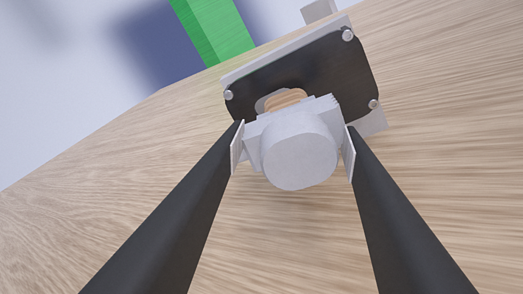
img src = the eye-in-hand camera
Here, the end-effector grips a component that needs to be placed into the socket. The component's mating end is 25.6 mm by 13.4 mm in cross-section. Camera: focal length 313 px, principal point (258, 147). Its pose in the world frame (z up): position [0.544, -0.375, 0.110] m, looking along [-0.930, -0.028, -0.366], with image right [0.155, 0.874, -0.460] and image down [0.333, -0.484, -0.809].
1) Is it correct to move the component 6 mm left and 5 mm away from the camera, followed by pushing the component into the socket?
No. Tilt the component's back end 4° left, pivoting on its tip. Roll it 6° counterclockwise, as seen from its back end. Then make that move, and push it straight in.

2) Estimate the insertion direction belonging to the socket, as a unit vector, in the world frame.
[-0.97, 0.25, 0.00]

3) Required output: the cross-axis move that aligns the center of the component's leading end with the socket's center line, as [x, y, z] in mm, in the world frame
[-1.8, -7.3, -2.2]

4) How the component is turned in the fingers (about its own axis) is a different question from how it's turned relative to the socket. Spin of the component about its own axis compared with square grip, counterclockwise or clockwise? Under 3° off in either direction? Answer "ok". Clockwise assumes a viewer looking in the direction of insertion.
counterclockwise

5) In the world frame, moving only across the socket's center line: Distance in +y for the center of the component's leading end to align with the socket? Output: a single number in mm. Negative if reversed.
-7

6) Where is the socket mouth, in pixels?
(275, 104)

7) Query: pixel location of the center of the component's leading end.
(285, 102)

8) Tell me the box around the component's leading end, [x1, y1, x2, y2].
[265, 88, 306, 116]

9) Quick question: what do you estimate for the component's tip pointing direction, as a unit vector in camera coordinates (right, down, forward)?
[0.00, -0.46, 0.89]

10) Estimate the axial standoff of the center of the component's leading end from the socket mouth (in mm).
12

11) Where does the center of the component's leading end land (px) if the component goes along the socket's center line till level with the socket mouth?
(285, 96)
